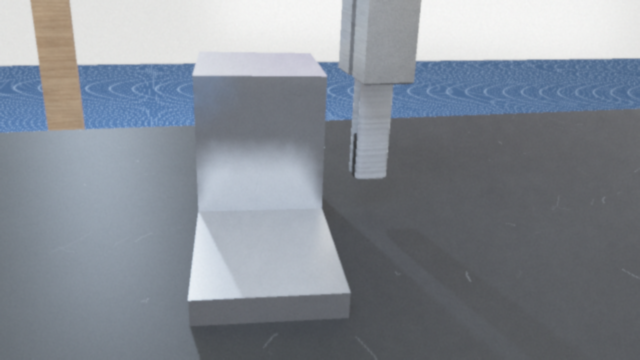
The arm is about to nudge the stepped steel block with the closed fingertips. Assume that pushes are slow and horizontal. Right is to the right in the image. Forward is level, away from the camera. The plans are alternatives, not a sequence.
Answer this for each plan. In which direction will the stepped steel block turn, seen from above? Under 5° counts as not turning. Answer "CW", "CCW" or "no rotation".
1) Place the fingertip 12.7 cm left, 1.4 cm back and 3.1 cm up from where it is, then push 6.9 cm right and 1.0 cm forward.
CW
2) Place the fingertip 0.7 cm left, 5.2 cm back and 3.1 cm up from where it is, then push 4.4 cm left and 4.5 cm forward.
CCW
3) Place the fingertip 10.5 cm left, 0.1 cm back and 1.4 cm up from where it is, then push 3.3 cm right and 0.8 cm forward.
CW
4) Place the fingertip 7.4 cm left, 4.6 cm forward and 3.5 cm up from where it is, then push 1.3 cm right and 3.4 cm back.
no rotation
